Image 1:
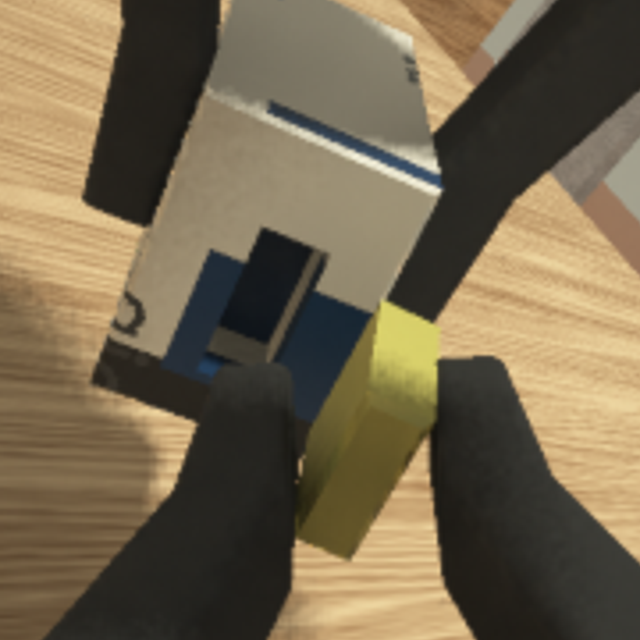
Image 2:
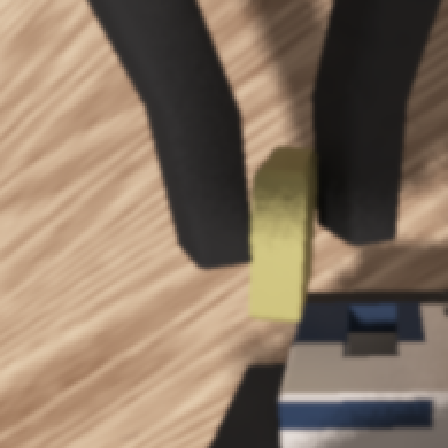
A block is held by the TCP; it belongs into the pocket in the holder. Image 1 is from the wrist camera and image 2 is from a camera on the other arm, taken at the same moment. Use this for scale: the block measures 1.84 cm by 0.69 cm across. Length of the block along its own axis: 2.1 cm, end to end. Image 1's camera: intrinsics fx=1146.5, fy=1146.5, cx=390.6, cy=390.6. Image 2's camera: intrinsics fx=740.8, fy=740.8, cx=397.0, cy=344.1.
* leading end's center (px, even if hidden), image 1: (373, 377)
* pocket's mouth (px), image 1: (262, 314)
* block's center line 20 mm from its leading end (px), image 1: (358, 478)
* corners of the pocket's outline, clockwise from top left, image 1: (261, 225), (331, 254), (263, 394), (197, 370)
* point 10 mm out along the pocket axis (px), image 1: (257, 359)
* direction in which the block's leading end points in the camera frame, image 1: [0.06, -0.49, 0.87]
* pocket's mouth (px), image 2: (371, 328)
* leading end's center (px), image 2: (282, 299)
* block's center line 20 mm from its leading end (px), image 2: (288, 165)
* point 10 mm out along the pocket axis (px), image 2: (370, 267)
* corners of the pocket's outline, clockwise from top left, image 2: (347, 305), (396, 304), (399, 356), (342, 357)
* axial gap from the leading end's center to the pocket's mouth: 5 mm
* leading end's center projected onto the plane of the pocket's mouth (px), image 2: (285, 331)
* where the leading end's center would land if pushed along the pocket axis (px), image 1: (372, 353)

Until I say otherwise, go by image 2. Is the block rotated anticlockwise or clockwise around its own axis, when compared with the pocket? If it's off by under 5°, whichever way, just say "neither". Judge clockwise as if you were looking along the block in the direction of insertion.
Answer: neither

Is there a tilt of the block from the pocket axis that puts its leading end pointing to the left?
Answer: yes

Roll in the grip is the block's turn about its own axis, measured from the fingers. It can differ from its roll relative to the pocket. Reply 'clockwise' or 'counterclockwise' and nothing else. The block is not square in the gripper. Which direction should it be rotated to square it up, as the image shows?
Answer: counterclockwise

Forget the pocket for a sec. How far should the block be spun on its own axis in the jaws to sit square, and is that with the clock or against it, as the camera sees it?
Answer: 27 degrees against the clock

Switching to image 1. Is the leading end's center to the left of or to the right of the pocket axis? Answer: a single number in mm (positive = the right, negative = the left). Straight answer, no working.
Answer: 12

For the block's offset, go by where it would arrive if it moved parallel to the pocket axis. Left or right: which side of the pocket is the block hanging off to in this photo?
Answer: right

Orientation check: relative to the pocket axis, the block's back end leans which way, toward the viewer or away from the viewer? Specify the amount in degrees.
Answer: toward, 2°

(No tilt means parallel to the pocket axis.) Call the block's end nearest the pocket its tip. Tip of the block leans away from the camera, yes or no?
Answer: Yes
